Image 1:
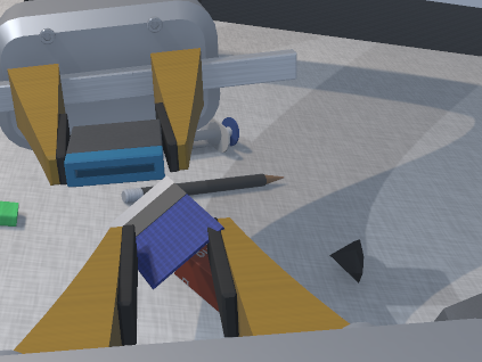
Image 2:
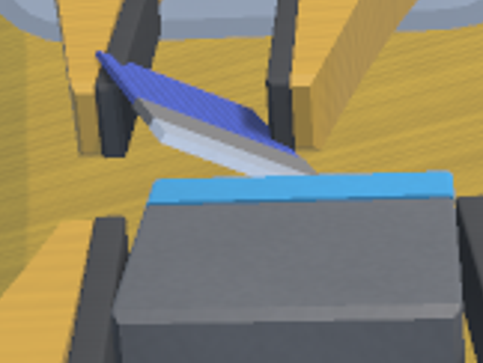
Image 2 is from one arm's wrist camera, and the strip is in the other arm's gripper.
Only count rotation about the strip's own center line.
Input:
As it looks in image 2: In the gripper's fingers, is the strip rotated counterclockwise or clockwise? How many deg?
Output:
29 degrees clockwise
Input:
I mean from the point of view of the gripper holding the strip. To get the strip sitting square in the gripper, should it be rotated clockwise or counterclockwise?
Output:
clockwise
